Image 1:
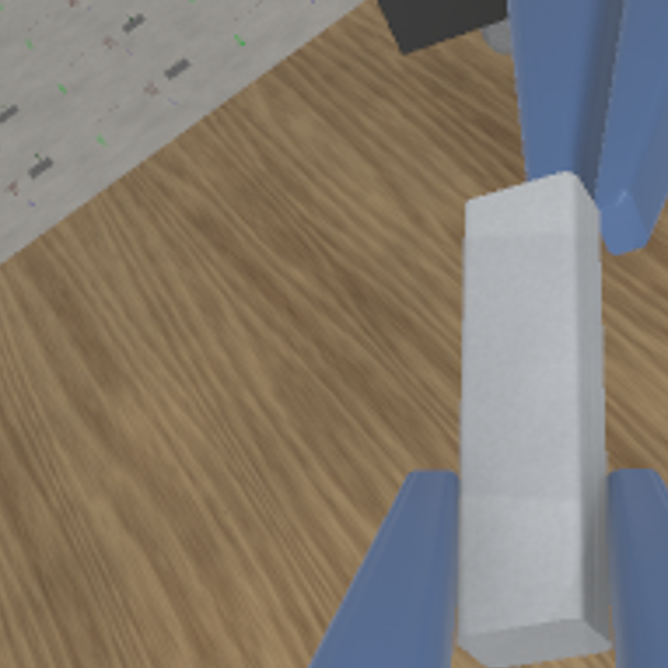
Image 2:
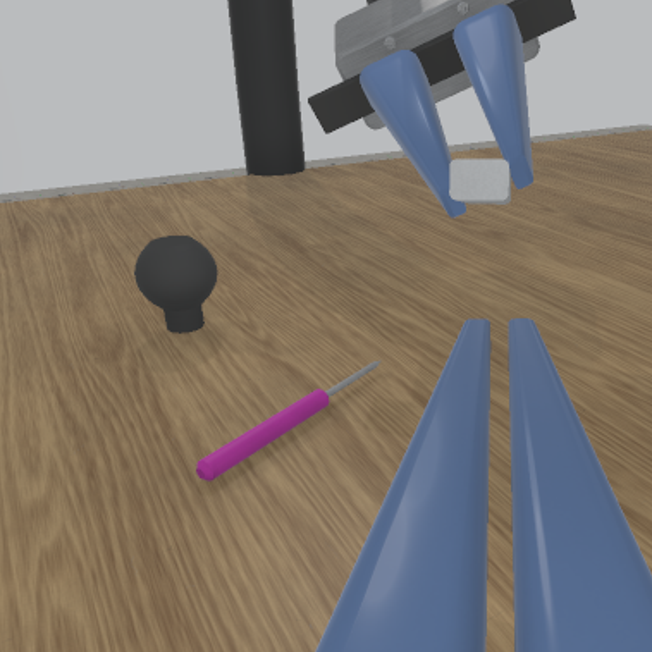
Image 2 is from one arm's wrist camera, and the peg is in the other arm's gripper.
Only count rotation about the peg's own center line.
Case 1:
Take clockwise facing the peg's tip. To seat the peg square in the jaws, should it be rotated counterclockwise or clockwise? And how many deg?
24° counterclockwise

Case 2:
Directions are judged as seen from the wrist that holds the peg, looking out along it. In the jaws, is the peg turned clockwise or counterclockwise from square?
Counterclockwise

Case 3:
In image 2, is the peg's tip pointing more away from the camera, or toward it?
Toward

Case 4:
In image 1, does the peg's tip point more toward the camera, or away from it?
Away
